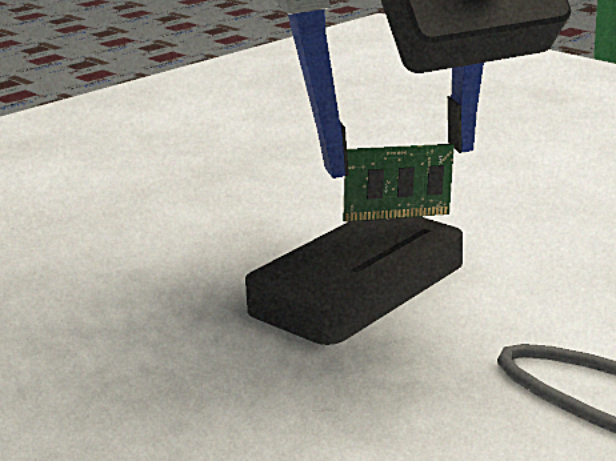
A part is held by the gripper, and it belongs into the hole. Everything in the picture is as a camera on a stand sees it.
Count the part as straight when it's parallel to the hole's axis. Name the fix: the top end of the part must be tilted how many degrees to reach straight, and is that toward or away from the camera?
5 degrees toward the camera

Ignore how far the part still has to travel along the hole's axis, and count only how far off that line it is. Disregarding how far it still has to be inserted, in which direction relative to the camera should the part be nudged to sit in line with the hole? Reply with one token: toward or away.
toward

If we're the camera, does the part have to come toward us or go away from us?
toward us

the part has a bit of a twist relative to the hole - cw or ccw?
cw

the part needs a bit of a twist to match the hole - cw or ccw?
ccw

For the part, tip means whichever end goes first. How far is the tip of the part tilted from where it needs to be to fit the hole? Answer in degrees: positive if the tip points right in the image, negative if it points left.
-3°

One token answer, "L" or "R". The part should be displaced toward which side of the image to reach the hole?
L

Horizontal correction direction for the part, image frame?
left
